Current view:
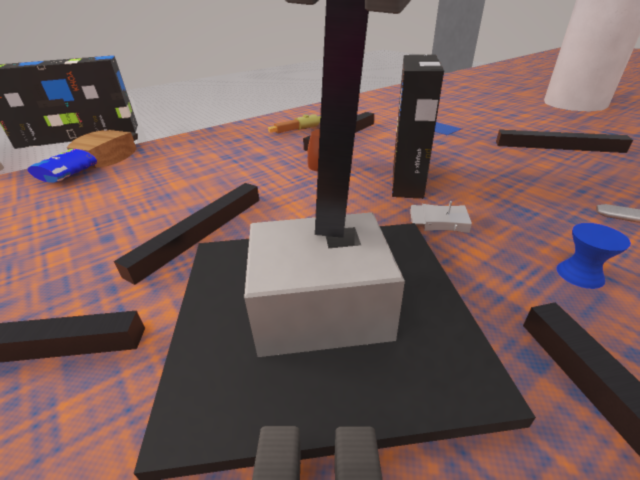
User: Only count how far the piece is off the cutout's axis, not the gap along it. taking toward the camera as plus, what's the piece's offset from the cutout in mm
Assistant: -3.1 mm

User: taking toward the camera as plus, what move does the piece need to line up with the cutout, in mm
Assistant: +3.1 mm

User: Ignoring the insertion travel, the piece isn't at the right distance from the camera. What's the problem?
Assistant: It's too far from the camera.

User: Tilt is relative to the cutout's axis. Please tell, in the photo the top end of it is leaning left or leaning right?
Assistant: right

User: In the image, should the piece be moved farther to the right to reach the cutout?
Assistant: Yes

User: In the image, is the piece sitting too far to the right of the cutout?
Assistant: No

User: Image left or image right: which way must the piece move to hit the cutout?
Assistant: Image right

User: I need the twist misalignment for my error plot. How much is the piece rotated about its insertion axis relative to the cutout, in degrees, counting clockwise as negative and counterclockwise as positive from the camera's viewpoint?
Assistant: -12°

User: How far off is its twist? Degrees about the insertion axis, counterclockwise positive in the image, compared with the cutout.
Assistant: -12

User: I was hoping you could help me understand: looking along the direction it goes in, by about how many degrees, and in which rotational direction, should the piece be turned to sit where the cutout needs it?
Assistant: 12° counterclockwise

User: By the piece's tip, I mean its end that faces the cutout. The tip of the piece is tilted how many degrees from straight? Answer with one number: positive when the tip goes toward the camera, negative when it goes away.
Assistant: -2°

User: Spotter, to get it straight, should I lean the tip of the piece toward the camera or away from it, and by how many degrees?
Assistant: Toward the camera, 2°

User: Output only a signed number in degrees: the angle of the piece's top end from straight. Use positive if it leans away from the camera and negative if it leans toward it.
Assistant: -2
